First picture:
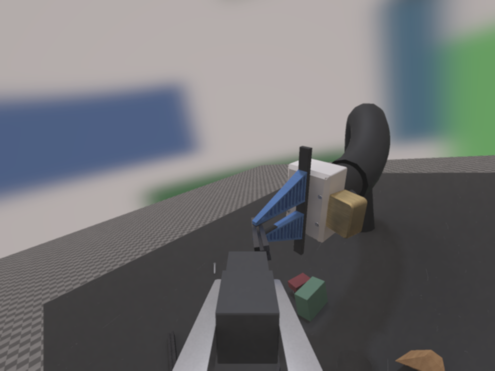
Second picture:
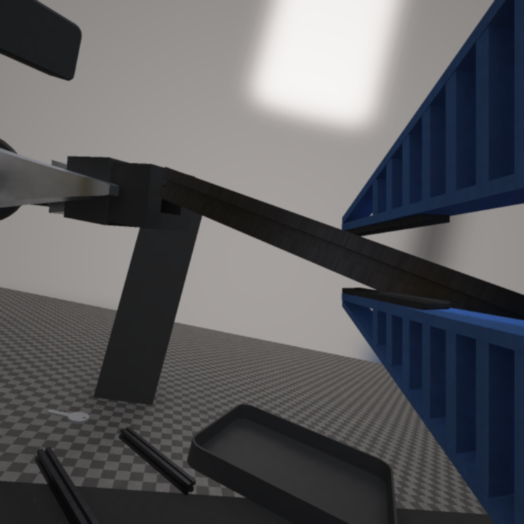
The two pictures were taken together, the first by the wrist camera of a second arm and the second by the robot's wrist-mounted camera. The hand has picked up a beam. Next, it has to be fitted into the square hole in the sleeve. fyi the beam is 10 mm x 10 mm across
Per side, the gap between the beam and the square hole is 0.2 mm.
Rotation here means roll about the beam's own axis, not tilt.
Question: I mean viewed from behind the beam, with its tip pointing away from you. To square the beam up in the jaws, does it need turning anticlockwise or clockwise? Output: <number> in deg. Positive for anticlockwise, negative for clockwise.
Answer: 6.9
